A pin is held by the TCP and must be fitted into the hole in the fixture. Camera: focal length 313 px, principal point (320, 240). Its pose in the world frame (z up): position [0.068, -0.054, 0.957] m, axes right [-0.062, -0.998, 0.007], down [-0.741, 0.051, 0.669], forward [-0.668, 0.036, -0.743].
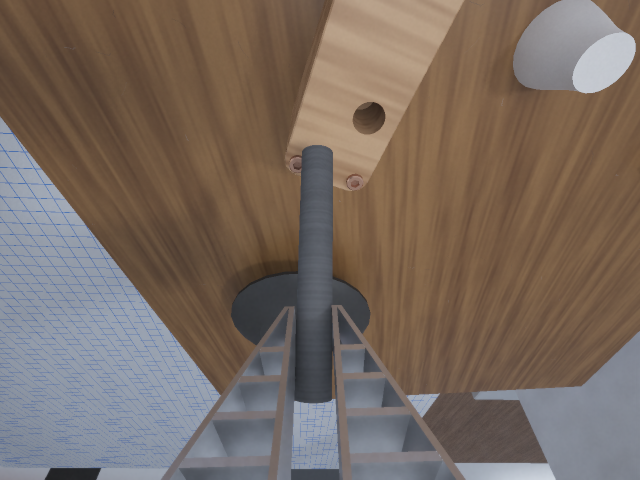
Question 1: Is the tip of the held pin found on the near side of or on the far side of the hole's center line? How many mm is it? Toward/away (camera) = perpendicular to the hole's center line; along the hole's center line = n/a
Far side, 4.7 mm
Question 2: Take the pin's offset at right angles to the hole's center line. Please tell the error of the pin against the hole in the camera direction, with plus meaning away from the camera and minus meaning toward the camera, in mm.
+4.7 mm
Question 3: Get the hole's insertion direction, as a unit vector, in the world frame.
[0.00, 0.00, -1.00]
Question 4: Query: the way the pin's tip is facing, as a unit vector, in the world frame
[0.54, -0.05, -0.84]
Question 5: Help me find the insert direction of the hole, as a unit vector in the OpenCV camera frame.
[-0.01, -0.67, 0.74]
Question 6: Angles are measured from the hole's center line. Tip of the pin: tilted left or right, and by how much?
Right by 7°
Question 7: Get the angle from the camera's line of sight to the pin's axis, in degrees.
59 deg
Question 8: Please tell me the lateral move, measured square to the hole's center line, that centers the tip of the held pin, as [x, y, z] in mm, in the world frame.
[7.2, -18.7, 0.0]
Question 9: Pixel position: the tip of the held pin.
(317, 153)
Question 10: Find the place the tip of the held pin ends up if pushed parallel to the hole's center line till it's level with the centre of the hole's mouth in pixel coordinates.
(317, 141)
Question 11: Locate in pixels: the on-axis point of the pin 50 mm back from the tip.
(314, 300)
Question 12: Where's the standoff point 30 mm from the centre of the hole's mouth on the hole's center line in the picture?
(382, 159)
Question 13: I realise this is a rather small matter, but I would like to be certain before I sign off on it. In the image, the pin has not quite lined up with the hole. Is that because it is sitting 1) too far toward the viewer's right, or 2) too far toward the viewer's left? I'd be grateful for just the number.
2
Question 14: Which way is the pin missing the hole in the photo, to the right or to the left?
It's missing it to the left.
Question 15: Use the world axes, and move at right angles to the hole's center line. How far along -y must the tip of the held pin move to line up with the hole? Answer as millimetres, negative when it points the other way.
18.7
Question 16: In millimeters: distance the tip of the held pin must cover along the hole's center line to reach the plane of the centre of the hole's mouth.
9.6 mm
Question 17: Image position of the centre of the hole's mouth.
(369, 118)
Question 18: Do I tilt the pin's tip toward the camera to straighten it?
No.
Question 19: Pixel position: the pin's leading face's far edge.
(321, 161)
